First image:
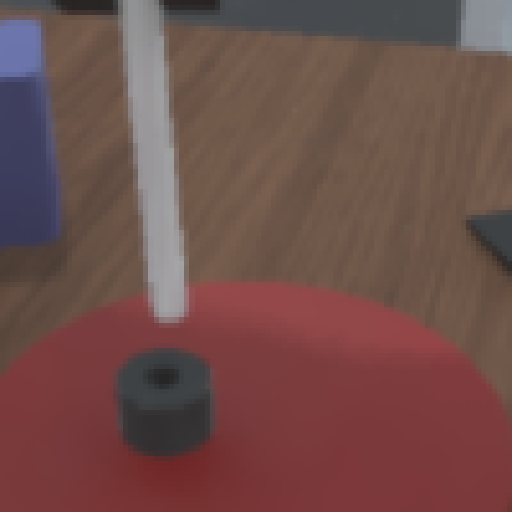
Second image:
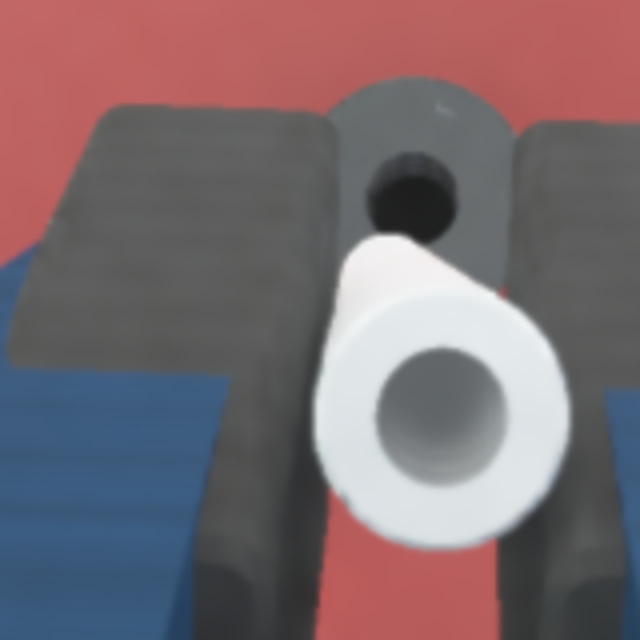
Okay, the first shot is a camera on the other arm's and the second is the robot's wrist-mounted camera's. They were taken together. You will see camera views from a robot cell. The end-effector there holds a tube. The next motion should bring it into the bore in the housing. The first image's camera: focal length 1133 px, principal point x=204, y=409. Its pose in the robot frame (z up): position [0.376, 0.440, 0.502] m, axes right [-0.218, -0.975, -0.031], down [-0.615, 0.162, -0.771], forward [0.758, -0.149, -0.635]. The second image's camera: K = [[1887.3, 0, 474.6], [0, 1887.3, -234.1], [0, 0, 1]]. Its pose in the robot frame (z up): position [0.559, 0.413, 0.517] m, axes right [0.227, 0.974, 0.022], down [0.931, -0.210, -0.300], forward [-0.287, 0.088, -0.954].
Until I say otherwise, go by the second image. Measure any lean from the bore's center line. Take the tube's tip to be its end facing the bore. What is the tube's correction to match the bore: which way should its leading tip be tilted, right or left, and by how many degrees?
Right, 2 degrees

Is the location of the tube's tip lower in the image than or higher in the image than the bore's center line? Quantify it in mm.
Lower, 7 mm

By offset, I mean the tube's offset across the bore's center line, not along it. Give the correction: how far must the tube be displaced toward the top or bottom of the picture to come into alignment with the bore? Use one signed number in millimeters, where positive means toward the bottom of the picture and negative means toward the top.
-7 mm

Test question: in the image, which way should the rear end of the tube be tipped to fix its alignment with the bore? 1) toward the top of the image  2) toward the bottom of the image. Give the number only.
1

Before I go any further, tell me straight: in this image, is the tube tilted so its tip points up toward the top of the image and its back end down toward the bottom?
Yes
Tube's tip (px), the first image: x=170, y=311
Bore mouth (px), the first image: x=163, y=376
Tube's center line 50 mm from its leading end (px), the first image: x=144, y=51
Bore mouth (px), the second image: x=412, y=199
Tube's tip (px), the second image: x=387, y=283
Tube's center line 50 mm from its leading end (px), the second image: x=405, y=327
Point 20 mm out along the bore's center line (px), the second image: x=409, y=175
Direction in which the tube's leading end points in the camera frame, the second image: [-0.06, 0.23, 0.97]
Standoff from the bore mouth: 10 mm
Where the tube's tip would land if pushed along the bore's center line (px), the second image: x=390, y=288
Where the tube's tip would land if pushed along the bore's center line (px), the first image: x=173, y=355

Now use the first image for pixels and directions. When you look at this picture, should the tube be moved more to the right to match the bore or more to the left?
left

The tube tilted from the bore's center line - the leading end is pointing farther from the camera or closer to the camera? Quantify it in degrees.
Closer, 4°

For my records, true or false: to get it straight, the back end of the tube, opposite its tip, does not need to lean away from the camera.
True
